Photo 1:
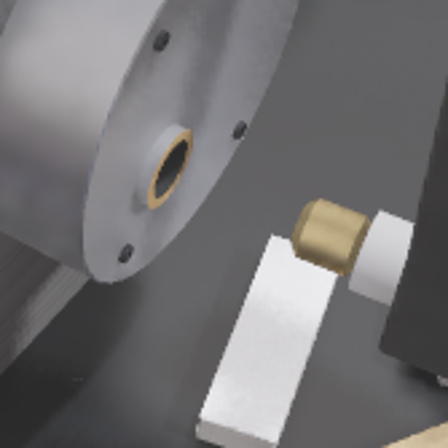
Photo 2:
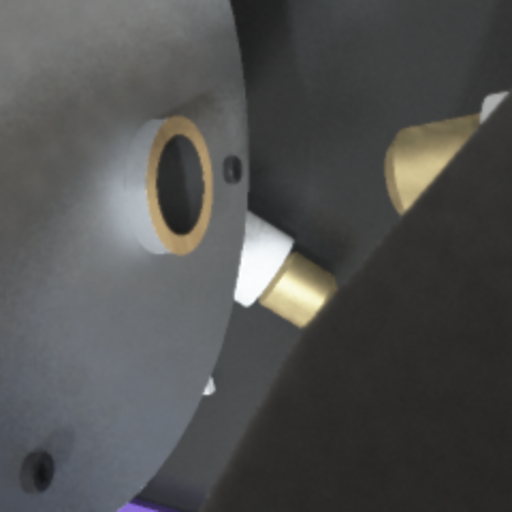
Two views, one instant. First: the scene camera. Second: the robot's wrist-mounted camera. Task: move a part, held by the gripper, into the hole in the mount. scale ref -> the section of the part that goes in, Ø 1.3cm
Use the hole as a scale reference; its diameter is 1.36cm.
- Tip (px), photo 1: x=299, y=224
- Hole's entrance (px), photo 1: x=170, y=169
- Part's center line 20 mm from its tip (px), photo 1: x=393, y=261
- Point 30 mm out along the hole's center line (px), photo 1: x=297, y=232
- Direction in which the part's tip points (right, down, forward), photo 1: [-0.88, -0.37, 0.30]
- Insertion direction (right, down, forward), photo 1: [-0.80, -0.44, 0.40]
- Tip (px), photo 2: x=398, y=180
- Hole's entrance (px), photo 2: x=181, y=185
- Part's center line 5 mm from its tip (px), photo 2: x=435, y=173
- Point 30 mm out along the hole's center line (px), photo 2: x=403, y=171
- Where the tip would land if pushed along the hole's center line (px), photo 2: x=174, y=193
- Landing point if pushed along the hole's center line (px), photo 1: x=172, y=161
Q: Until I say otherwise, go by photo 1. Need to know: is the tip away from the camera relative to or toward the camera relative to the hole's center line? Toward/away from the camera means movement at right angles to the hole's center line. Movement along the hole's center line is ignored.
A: Toward
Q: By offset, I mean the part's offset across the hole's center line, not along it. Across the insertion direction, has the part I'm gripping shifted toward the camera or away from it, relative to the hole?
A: It has shifted toward the camera.
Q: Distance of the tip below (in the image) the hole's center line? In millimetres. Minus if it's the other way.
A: -1.5
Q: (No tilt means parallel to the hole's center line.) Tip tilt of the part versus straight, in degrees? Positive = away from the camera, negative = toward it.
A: -7°
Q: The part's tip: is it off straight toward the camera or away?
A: Toward, by 7°.
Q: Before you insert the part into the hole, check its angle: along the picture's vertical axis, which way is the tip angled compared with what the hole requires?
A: Down
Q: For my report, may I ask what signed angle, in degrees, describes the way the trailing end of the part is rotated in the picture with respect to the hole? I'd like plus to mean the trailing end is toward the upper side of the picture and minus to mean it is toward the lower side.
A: +5°
